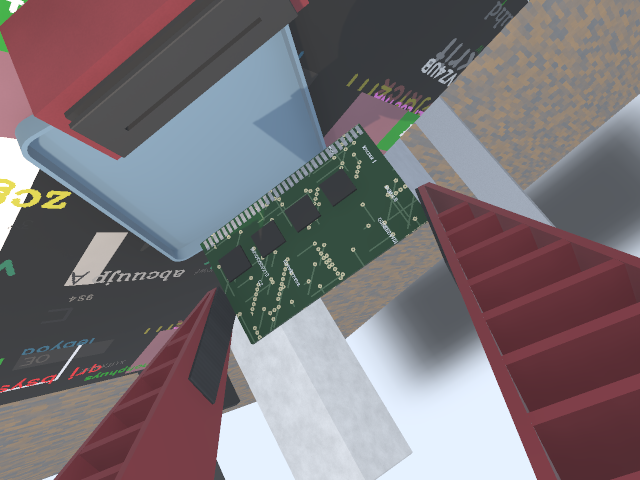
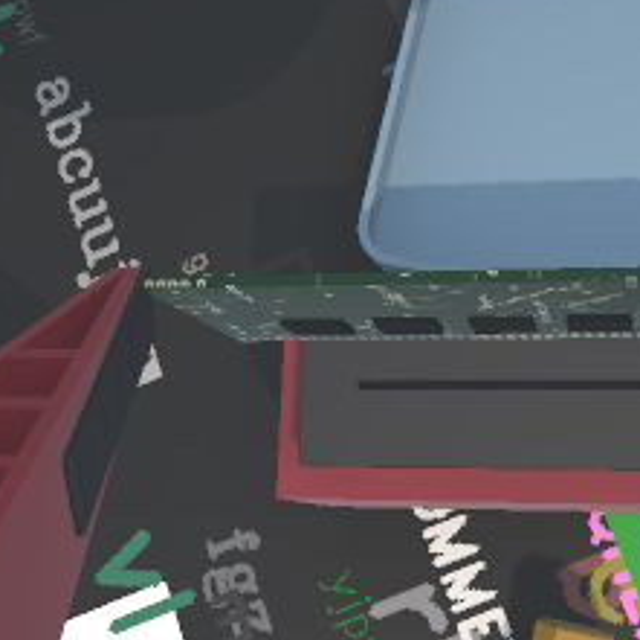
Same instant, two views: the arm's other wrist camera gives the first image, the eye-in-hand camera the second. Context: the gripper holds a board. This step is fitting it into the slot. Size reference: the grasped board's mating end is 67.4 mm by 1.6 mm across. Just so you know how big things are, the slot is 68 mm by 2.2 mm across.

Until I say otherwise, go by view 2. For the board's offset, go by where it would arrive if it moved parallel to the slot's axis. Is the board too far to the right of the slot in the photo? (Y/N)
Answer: N
